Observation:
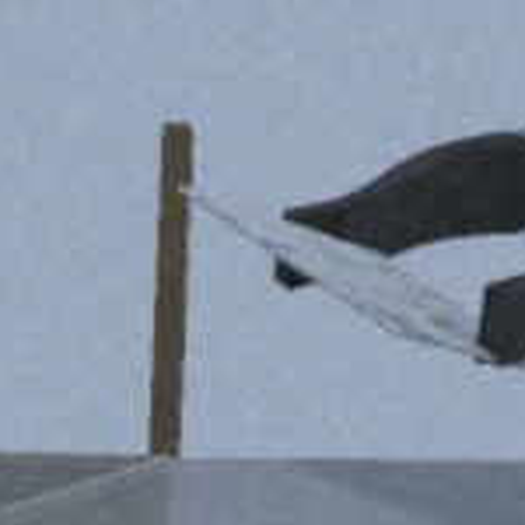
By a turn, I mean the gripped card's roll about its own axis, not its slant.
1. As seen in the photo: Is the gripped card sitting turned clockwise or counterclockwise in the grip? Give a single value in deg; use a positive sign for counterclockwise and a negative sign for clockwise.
-12
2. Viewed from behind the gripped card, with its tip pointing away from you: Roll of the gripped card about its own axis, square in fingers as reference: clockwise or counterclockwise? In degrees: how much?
Counterclockwise, 12°
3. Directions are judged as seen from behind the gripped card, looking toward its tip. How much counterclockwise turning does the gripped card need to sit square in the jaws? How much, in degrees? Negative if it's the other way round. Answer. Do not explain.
-12
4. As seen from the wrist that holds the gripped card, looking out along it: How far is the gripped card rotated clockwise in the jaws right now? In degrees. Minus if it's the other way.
-12
